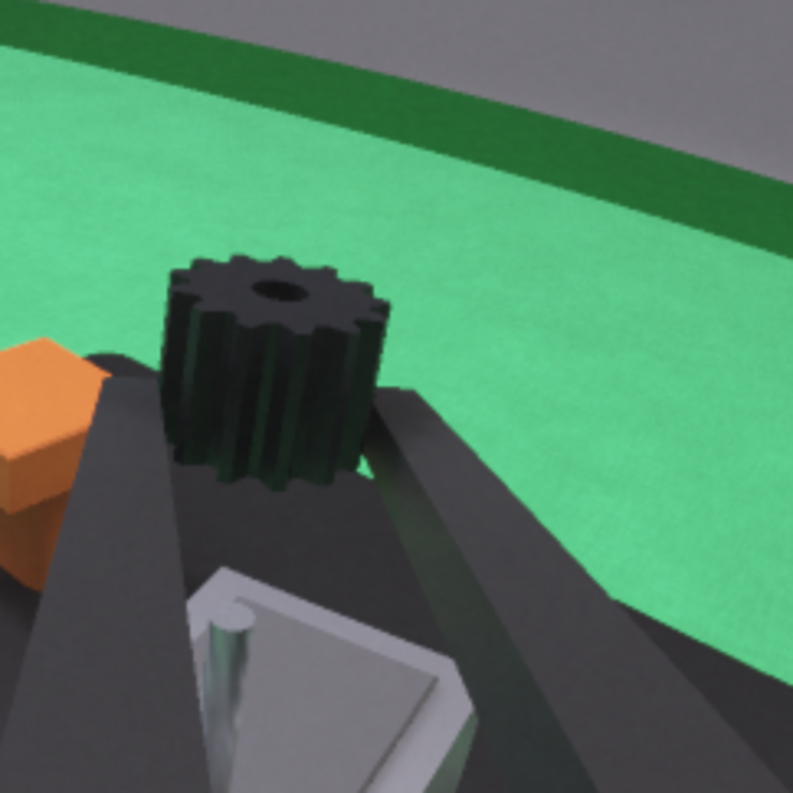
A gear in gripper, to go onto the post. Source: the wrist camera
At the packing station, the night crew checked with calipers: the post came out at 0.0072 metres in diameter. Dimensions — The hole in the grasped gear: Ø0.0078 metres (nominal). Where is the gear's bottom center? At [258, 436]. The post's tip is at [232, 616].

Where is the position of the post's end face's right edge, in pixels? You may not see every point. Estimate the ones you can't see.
[254, 619]

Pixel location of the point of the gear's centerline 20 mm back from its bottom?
[278, 302]

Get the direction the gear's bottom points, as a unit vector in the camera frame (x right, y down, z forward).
[-0.11, 0.92, 0.38]

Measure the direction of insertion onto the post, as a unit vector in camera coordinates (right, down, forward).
[-0.08, 0.90, 0.43]

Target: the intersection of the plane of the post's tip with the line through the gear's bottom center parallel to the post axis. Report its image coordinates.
[234, 632]

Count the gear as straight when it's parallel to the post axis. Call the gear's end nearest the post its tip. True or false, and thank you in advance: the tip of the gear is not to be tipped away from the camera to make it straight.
False

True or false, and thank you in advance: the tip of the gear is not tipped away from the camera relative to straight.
True

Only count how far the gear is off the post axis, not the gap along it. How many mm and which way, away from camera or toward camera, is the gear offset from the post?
4.0 mm toward the camera.

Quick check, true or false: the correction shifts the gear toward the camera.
False

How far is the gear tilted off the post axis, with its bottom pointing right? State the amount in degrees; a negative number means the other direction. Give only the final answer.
-2

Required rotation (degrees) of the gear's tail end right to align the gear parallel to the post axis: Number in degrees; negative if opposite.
-2
